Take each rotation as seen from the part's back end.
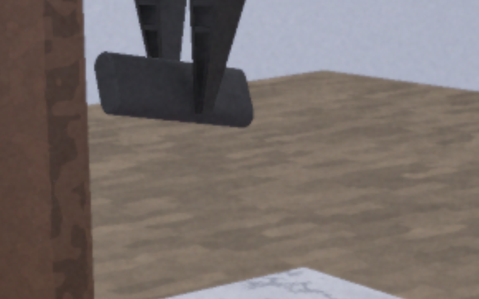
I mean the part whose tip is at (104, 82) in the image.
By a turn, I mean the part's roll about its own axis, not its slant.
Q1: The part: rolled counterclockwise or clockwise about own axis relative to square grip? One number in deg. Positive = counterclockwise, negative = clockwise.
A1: -24

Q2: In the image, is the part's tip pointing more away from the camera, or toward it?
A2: toward
